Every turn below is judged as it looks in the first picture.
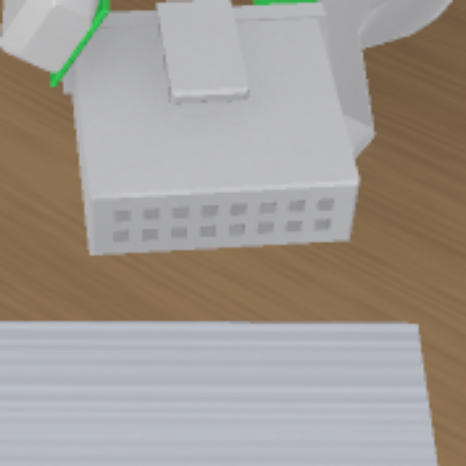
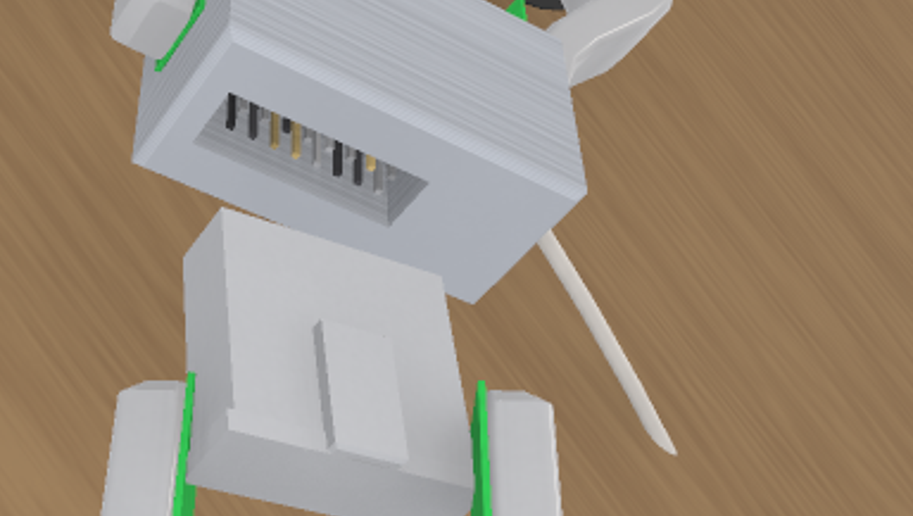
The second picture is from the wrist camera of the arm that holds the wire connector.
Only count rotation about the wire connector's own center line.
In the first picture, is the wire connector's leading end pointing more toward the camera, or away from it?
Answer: Toward
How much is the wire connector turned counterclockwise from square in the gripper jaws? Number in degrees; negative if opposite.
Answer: 30
